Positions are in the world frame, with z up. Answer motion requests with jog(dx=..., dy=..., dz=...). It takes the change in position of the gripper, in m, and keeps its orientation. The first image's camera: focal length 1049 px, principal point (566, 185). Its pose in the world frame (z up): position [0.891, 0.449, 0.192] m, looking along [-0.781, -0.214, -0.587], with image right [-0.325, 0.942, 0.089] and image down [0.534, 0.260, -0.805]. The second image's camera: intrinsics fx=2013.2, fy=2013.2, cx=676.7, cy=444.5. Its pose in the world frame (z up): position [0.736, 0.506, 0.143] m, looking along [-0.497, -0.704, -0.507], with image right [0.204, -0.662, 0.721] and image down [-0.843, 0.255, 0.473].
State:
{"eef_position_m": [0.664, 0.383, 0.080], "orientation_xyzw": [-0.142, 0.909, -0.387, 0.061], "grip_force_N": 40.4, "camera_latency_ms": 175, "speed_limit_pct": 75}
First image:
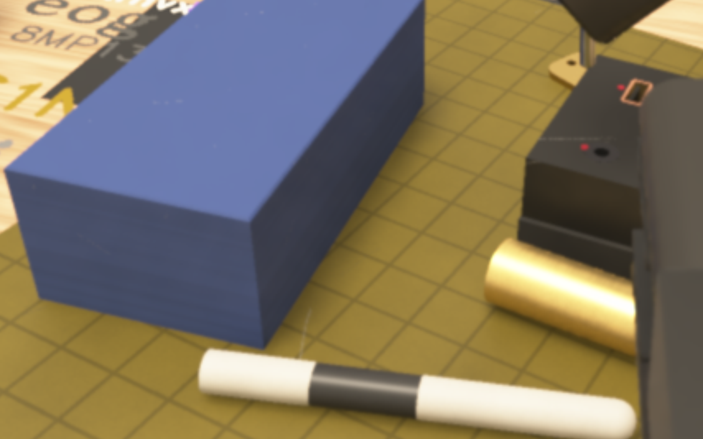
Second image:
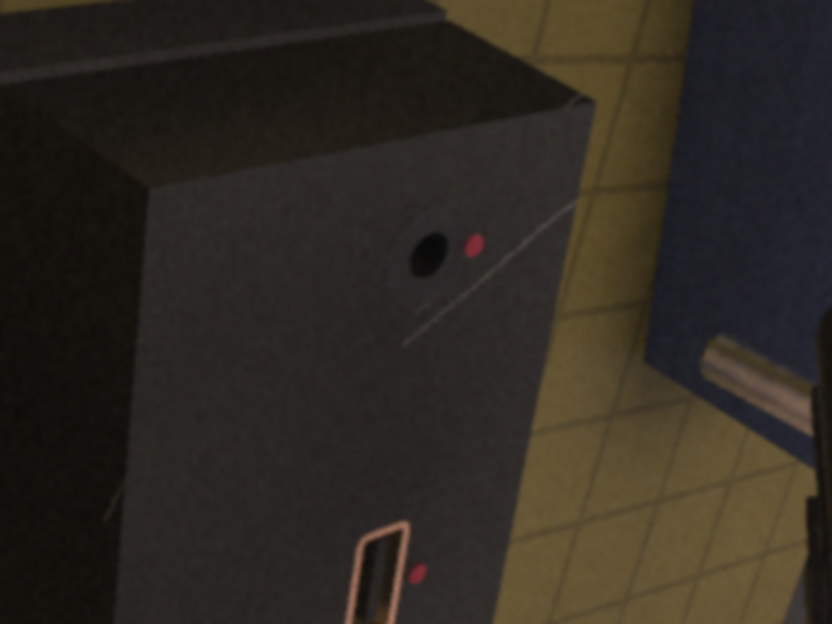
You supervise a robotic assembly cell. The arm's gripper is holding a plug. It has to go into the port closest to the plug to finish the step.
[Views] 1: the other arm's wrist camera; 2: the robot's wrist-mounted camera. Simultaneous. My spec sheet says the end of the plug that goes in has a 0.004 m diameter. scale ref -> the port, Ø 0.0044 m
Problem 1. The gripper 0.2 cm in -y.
jog(dx=0.000, dy=-0.002, dz=0.000)
